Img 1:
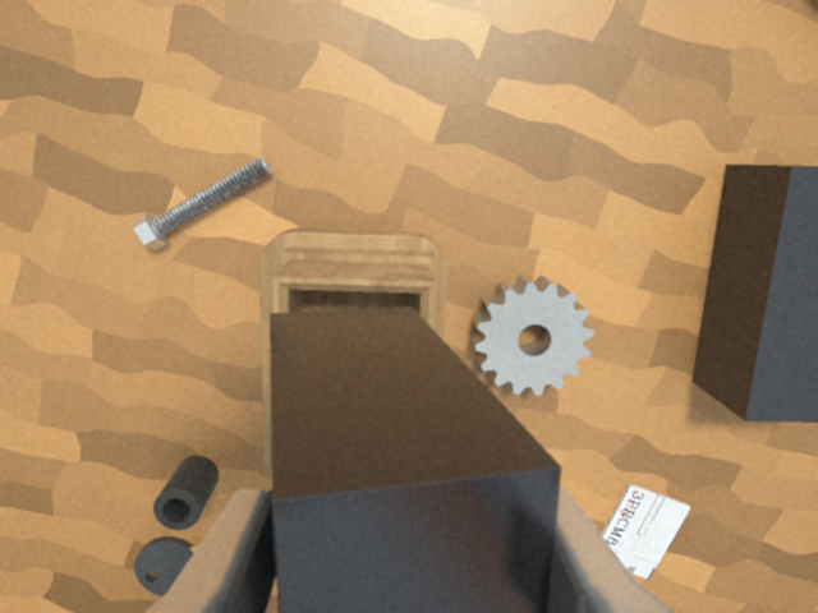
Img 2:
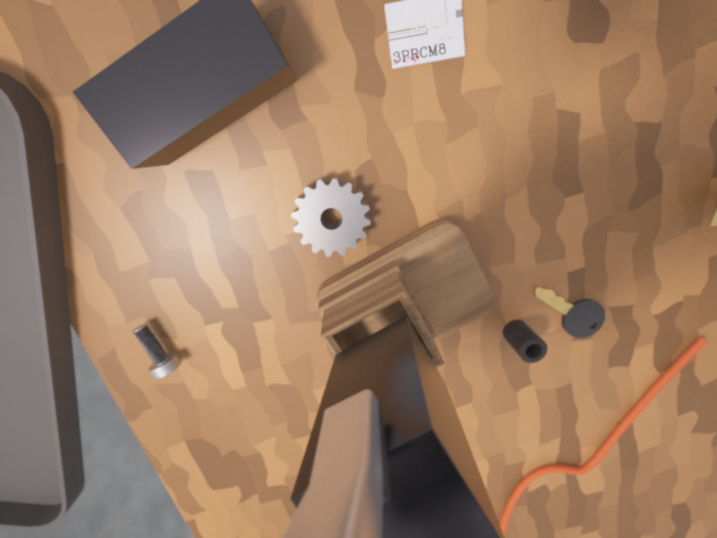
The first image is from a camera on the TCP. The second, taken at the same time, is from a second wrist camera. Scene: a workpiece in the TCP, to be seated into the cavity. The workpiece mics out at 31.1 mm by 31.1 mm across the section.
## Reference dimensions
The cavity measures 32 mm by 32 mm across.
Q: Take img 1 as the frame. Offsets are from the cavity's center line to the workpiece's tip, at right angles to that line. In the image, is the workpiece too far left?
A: Yes
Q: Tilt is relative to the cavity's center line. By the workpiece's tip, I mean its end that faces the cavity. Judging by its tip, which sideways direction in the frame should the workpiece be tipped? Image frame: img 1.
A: Right
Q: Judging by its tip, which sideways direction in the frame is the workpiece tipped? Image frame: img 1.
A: Left
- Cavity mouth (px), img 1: (353, 356)
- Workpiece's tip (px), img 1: (343, 376)
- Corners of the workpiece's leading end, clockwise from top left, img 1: (269, 313), (411, 306), (409, 432), (276, 445)
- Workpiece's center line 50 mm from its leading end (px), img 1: (385, 498)
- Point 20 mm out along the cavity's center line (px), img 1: (348, 387)
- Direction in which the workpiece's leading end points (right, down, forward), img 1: [-0.23, -0.25, 0.94]
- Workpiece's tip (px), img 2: (390, 368)
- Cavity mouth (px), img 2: (384, 349)
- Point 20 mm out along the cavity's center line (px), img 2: (389, 378)
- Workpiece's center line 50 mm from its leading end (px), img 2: (395, 453)
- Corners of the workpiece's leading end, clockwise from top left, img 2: (335, 354), (405, 315), (445, 383), (376, 419)
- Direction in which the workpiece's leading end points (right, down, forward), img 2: [0.06, -0.15, 0.99]
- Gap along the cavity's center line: 12 mm
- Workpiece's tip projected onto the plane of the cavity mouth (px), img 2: (386, 352)
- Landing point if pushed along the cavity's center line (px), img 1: (347, 358)
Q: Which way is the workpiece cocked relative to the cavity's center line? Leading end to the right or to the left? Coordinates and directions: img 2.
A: Right
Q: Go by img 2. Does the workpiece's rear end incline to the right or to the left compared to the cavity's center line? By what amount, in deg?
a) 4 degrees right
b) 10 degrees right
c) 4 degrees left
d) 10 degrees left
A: c
